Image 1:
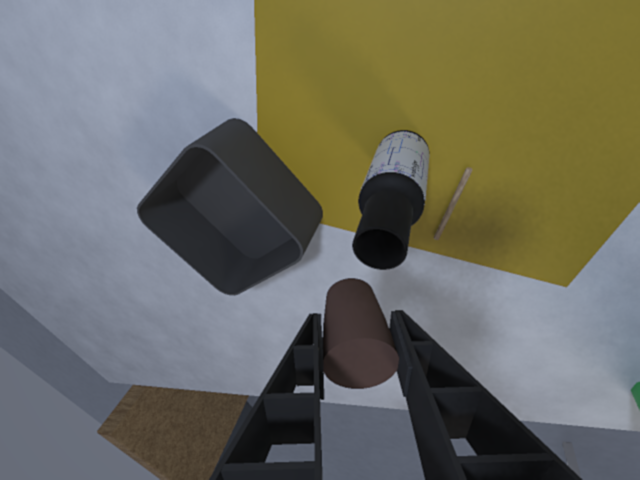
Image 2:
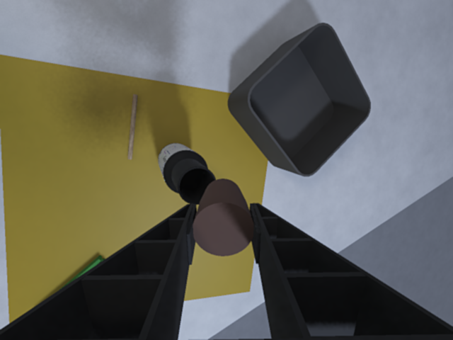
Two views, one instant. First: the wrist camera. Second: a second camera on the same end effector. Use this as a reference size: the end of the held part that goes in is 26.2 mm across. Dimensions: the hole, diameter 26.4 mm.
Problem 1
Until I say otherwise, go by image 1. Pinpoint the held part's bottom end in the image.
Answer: (349, 296)

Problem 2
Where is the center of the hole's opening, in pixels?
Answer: (379, 249)

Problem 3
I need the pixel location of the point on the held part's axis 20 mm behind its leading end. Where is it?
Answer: (355, 329)

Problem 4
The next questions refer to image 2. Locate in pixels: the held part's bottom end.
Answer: (223, 195)

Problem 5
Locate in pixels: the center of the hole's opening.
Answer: (197, 185)

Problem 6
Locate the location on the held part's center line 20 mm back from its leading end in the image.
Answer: (223, 211)

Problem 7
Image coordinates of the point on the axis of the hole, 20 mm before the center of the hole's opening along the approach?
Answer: (204, 193)

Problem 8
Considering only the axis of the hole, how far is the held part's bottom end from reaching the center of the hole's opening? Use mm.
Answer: 34.5 mm

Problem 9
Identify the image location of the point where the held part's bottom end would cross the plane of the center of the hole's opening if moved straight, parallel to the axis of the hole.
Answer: (208, 181)

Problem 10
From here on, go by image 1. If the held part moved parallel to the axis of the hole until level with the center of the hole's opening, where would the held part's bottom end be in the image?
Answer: (364, 250)

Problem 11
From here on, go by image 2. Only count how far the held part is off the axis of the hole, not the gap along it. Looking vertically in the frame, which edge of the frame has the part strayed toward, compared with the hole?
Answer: The top edge

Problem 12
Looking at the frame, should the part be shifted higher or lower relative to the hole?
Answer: Lower

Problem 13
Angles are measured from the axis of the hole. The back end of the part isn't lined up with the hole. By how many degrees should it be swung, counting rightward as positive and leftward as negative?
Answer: +18°

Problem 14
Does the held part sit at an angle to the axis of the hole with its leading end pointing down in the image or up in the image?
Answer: Up

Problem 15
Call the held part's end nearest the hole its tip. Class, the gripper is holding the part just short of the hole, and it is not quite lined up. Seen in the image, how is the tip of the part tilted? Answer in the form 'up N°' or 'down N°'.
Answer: up 7°

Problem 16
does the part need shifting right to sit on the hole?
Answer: no

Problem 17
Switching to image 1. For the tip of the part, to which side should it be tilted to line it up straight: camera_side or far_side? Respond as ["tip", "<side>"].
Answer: ["tip", "camera_side"]

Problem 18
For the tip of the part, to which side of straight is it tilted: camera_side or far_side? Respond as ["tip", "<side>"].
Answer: ["tip", "far_side"]
